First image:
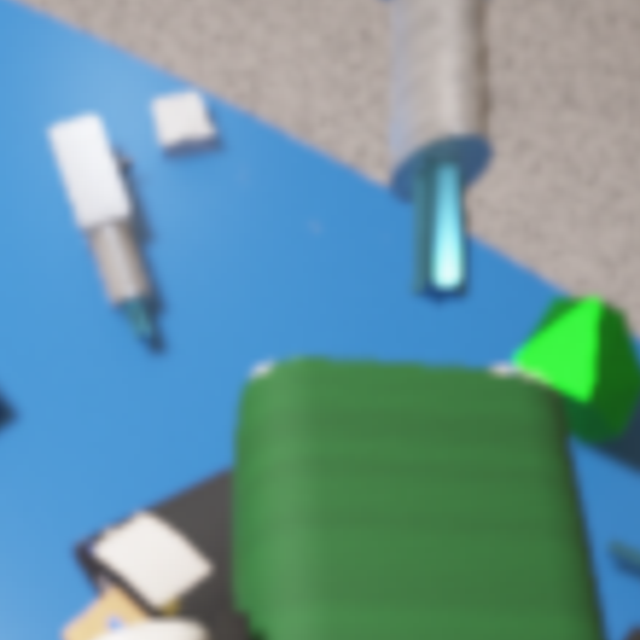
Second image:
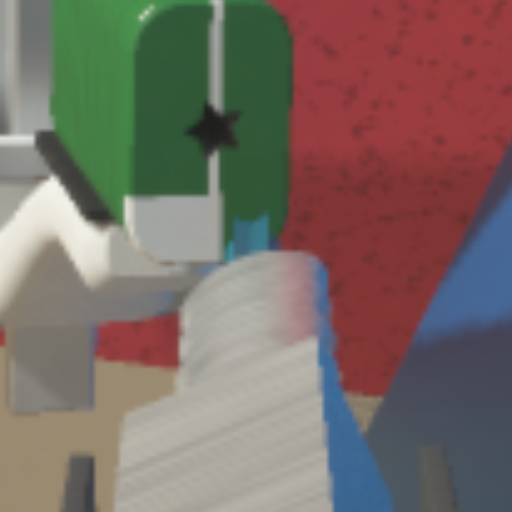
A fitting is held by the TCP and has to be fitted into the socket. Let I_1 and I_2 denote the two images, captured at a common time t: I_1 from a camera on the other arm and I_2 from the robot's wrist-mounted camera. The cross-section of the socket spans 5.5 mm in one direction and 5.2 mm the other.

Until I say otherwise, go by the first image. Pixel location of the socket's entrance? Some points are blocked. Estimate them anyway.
(391,428)
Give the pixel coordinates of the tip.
(439,292)
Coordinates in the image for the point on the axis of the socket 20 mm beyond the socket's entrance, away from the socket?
(368,240)
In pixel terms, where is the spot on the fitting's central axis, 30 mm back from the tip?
(437,18)
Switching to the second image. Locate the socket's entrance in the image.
(215,130)
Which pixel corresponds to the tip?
(252,237)
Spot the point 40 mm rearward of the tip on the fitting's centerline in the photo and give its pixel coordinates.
(258,481)
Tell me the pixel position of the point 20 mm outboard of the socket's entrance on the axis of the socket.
(278,193)
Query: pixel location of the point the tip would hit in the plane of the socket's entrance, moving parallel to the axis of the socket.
(210,190)
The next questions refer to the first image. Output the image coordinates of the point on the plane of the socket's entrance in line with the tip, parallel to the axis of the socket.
(462,429)
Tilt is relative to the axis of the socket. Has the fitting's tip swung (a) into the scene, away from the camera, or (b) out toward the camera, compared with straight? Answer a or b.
a
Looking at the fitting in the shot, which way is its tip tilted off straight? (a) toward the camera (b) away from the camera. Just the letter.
b
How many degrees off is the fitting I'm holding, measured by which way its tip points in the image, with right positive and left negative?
-9°
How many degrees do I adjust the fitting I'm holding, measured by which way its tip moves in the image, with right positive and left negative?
9°
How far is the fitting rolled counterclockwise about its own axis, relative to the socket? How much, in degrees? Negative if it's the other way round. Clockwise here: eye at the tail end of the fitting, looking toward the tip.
26
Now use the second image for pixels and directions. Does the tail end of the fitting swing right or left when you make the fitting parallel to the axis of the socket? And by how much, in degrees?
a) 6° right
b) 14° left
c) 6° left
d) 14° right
d
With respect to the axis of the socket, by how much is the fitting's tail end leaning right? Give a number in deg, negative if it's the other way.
-14
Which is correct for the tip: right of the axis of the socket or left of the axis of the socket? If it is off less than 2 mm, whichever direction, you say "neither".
neither
